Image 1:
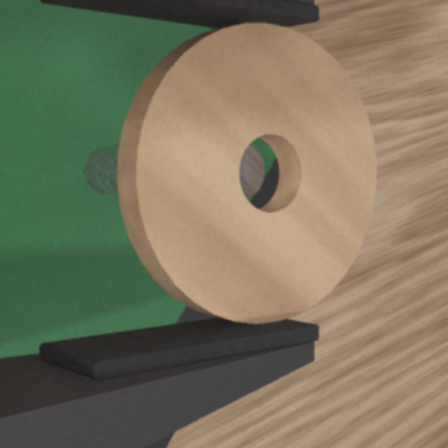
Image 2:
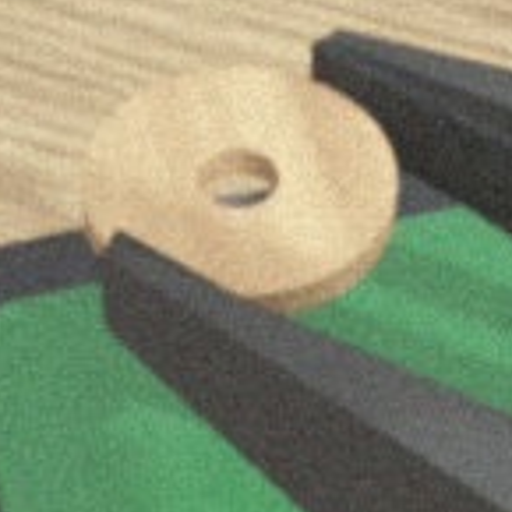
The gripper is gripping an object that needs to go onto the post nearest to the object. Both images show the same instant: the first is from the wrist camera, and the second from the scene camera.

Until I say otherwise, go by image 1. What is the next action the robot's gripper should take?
It's lined up and straight, so push it straight on.
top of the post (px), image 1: [241, 170]
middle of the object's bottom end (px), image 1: [249, 173]
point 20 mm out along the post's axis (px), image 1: [334, 170]
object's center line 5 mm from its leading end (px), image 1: [271, 173]
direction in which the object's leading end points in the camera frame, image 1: [-0.71, 0.00, 0.71]
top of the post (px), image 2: [235, 215]
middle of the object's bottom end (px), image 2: [238, 204]
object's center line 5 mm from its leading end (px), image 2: [238, 178]
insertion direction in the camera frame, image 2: [0.07, 0.65, 0.76]
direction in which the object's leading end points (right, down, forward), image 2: [0.07, 0.65, 0.76]
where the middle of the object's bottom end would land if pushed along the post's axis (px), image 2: [238, 214]
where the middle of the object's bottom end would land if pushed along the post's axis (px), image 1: [240, 173]
